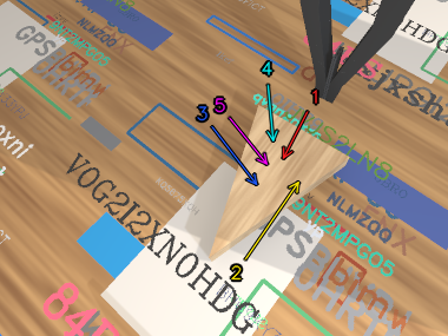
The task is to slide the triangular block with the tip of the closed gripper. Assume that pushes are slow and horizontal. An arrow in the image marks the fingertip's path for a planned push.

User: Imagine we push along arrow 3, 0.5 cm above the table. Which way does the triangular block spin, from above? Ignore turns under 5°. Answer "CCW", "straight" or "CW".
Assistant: CCW
